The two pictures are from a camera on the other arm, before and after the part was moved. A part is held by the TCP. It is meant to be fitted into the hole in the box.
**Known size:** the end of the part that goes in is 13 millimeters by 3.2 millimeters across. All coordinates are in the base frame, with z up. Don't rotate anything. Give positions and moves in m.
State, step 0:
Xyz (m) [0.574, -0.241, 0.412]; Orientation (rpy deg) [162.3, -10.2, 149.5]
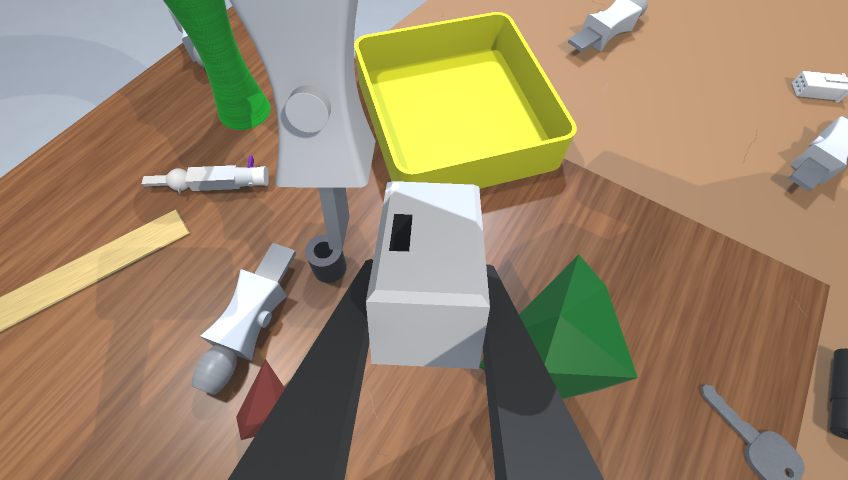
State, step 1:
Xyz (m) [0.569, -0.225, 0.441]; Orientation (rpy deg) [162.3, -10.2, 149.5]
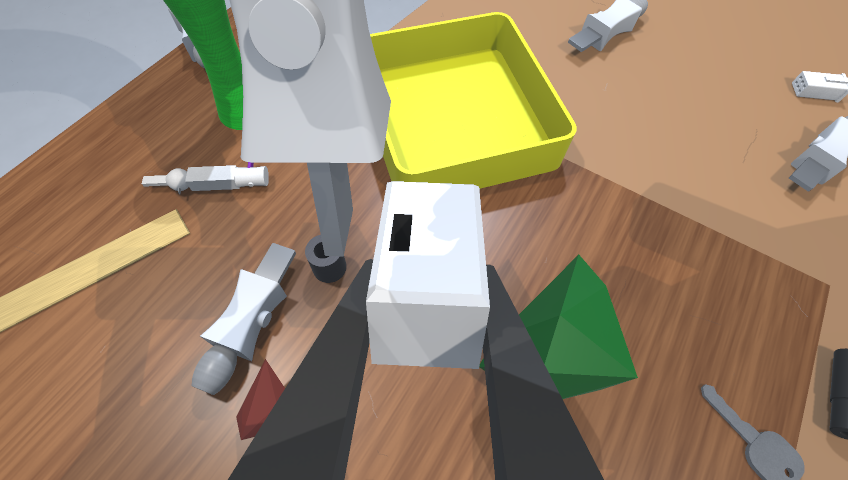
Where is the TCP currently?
[0.569, -0.225, 0.441]
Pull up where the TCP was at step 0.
[0.574, -0.241, 0.412]
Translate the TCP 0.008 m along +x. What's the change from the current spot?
[0.008, 0.000, 0.000]
